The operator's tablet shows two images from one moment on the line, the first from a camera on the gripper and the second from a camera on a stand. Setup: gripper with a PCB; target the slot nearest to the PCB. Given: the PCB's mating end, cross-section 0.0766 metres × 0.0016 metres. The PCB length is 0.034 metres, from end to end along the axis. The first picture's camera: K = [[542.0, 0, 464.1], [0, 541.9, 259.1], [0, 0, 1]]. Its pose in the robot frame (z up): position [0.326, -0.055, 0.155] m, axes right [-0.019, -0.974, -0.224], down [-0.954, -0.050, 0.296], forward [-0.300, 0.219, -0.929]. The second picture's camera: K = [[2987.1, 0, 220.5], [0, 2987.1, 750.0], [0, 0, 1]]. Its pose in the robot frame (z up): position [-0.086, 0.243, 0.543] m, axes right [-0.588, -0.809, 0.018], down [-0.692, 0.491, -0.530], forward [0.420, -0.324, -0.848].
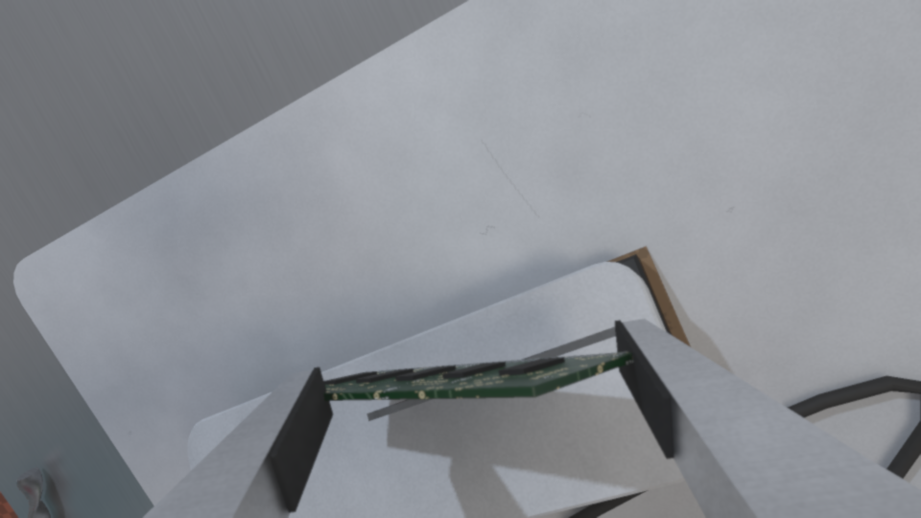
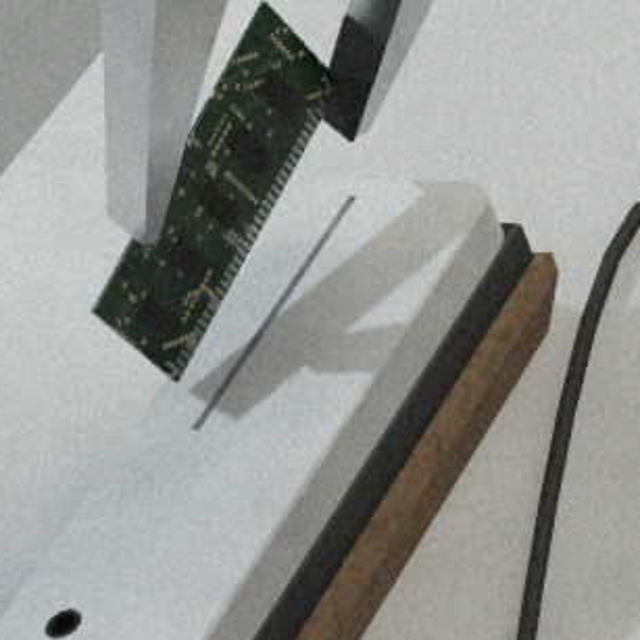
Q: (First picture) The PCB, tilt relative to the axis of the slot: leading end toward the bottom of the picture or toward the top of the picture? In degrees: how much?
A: 3° up
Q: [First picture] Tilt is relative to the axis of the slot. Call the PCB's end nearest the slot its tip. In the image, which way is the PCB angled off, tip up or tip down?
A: Tip up
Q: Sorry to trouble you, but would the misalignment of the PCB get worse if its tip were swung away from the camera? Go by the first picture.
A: No
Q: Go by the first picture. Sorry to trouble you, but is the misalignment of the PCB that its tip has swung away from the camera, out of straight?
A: No
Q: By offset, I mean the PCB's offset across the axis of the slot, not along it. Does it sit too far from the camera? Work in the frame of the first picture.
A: No.
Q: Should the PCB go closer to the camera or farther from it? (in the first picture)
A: Farther
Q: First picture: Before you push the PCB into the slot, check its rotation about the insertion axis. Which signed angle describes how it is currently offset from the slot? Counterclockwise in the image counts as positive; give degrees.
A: -13°
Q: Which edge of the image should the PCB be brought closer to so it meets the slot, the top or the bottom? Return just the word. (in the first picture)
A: bottom
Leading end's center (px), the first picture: (485, 365)
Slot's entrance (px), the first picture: (486, 376)
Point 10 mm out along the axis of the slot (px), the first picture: (472, 379)
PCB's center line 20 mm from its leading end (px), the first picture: (421, 382)
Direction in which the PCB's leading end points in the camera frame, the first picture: [0.68, -0.02, 0.73]
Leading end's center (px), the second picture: (258, 232)
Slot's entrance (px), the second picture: (276, 309)
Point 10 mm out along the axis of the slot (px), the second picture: (260, 275)
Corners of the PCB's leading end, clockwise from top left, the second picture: (333, 88), (338, 89), (182, 377), (176, 375)
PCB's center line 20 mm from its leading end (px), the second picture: (211, 187)
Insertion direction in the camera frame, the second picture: [0.37, 0.65, 0.66]
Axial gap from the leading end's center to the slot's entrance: 16.5 mm
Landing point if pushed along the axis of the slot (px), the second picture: (284, 288)
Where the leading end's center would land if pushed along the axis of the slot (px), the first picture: (508, 361)
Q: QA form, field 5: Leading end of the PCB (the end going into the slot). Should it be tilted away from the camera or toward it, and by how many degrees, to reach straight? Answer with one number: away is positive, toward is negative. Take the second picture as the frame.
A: -15°
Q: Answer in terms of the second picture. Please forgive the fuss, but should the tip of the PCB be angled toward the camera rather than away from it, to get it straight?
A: Yes
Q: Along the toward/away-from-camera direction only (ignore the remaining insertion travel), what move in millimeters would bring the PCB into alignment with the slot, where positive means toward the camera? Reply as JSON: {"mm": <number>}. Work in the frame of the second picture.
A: {"mm": 6.1}
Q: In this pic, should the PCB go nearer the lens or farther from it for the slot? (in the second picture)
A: Nearer
